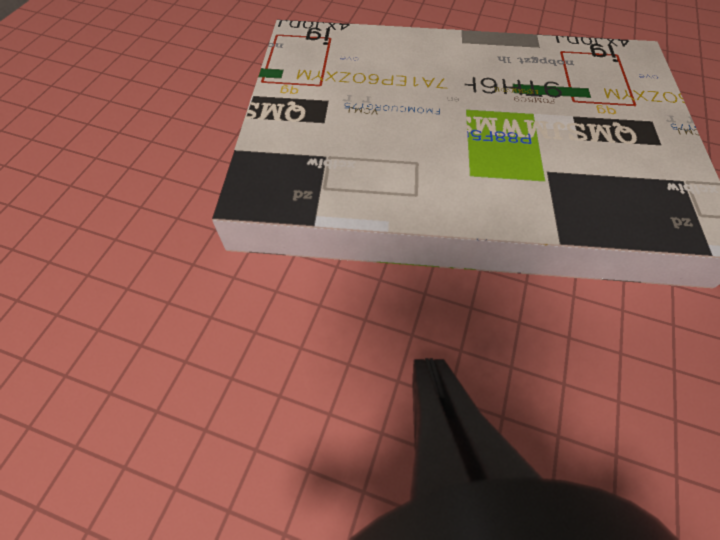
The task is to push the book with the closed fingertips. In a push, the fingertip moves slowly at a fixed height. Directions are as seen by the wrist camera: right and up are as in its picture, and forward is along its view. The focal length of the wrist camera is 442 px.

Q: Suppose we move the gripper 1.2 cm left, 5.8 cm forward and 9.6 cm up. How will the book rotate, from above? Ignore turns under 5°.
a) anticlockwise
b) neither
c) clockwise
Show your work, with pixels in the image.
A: The push goes from [428, 370] to [379, 118].
In the image, it goes mostly up.
The center of mass is at [464, 135]. Projected to the push's height, it's at [467, 125].
The push's line passes left of the center of mass.
Pushing up, left of the center of mass, turns it clockwise.
Answer: c

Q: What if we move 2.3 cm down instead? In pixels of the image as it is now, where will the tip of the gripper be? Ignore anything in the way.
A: [428, 447]
